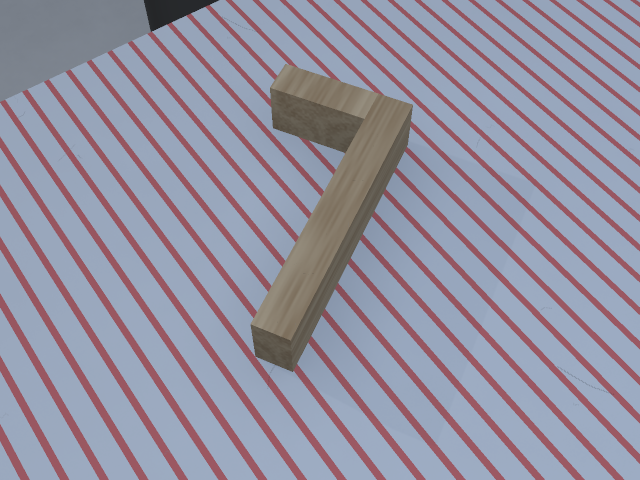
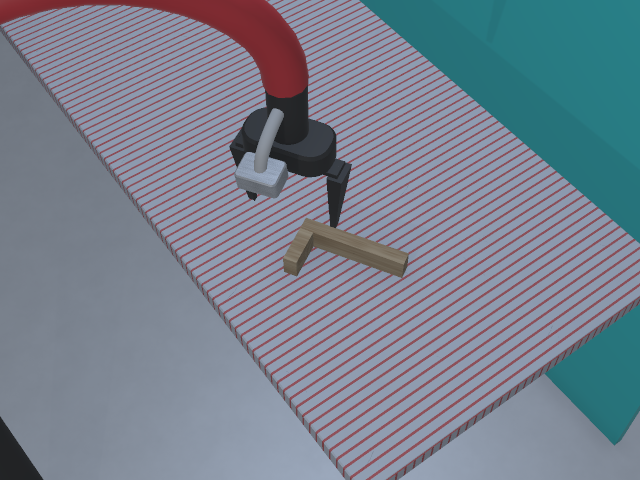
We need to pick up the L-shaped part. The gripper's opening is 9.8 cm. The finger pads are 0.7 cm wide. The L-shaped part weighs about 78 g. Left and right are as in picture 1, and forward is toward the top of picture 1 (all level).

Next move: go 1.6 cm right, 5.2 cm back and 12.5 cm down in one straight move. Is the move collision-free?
Yes.
